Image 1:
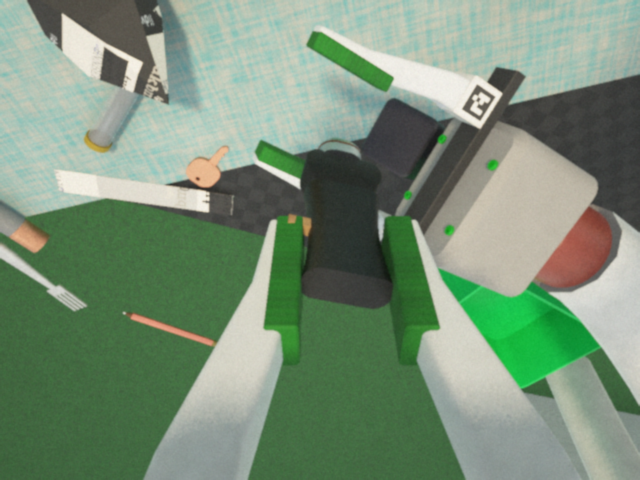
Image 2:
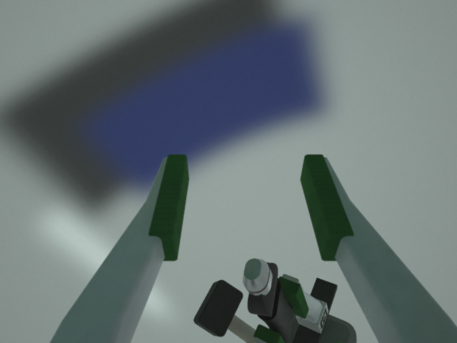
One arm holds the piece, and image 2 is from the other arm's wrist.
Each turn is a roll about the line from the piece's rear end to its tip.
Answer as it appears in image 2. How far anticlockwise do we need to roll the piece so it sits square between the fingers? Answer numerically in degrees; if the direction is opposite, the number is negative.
-15.0
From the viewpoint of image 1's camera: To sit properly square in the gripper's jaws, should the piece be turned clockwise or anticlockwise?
anticlockwise
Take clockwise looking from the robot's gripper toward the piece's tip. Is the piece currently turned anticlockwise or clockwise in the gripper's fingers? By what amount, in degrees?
clockwise, 15.0°
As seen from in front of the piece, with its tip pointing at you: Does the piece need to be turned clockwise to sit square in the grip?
yes
